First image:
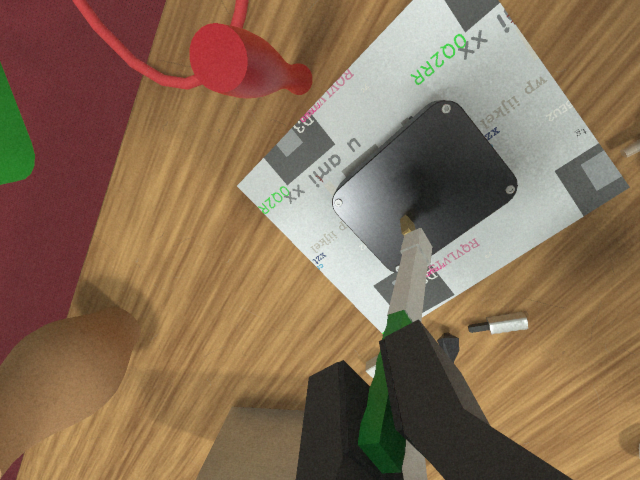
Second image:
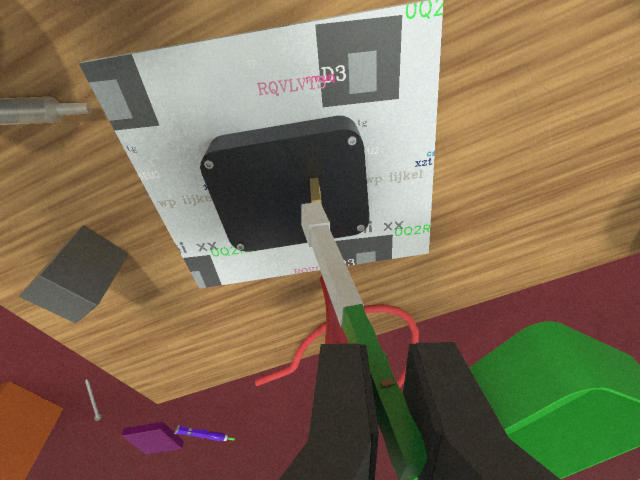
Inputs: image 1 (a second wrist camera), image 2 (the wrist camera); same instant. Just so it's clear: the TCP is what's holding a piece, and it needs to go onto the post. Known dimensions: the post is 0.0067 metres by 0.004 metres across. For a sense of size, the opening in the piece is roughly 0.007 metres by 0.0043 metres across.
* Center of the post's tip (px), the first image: [409, 236]
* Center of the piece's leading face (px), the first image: [418, 240]
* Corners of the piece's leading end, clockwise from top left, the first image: [404, 234], [421, 227], [432, 247], [415, 254]
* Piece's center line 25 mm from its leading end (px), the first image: [413, 270]
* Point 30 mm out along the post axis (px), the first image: [415, 265]
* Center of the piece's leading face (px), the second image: [310, 213]
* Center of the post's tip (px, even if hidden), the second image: [317, 207]
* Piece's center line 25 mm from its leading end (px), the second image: [325, 250]
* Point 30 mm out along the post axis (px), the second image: [321, 250]
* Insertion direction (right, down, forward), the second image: [-0.07, -0.61, 0.79]
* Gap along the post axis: 6.7 mm
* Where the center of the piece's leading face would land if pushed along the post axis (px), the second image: [310, 205]
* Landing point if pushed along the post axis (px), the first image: [417, 235]

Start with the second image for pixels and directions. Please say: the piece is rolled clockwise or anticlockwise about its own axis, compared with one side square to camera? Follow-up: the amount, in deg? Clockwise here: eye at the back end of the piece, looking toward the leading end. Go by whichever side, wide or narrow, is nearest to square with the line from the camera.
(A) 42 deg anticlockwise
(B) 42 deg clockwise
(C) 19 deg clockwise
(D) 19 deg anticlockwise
C

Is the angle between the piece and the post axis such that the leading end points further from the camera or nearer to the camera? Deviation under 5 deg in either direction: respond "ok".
ok

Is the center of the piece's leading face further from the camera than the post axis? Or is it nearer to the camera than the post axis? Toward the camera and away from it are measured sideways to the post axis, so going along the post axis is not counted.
Nearer

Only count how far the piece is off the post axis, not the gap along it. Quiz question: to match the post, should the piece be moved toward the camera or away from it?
Away from it

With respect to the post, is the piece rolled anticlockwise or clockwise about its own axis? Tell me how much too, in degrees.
10 deg clockwise

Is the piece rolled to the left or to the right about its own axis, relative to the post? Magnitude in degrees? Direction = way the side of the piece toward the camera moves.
10 deg right

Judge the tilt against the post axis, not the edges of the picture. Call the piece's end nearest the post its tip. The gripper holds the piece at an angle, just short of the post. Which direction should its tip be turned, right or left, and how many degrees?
Right, 11 degrees

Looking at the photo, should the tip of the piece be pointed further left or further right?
It should be pointed further right.

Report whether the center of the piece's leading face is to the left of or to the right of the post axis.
Left
